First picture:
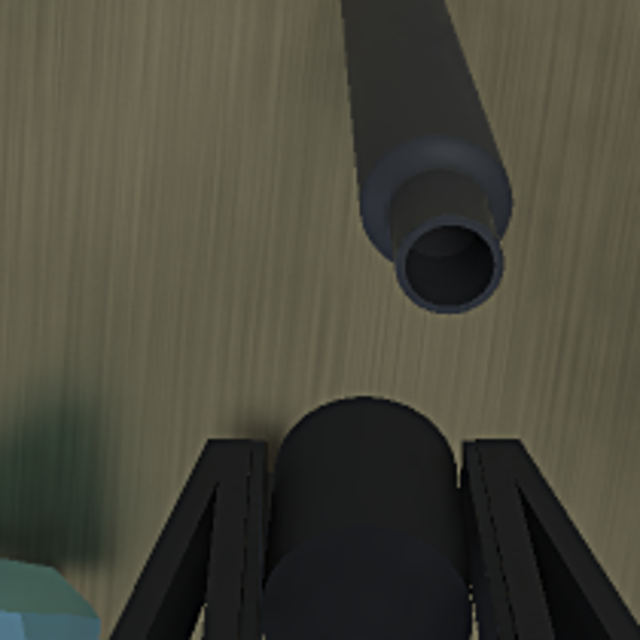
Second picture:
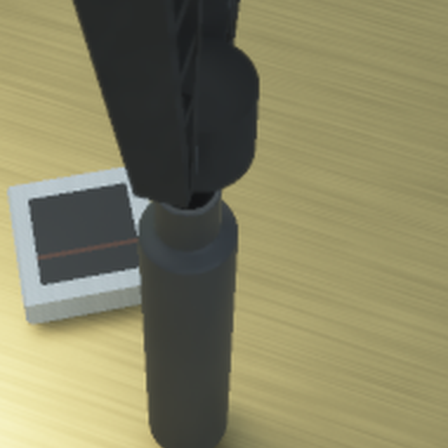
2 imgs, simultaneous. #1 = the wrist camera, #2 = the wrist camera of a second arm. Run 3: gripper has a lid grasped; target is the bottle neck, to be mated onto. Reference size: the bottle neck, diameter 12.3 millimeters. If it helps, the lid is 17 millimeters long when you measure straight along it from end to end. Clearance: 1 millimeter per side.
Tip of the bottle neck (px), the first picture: (449, 266)
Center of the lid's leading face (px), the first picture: (365, 475)
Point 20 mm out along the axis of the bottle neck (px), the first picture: (472, 367)
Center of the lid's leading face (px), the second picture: (201, 146)
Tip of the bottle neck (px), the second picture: (187, 186)
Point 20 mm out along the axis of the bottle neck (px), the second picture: (187, 120)
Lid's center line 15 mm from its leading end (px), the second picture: (201, 91)
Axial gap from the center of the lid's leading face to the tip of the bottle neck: 29.3 mm
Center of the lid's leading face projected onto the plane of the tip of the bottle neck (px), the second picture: (200, 243)
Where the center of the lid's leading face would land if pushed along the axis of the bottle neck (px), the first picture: (353, 307)
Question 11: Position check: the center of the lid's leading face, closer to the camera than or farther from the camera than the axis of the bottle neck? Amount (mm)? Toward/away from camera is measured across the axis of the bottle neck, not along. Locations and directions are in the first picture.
Farther, 3.5 mm
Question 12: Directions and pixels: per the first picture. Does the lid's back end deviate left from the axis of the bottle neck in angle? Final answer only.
Yes
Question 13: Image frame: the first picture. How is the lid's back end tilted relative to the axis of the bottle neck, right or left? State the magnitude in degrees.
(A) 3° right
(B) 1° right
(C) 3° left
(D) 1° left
C
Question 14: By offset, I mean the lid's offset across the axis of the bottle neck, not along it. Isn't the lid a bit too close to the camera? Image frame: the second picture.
Yes
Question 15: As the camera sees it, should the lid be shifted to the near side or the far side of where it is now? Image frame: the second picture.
the far side
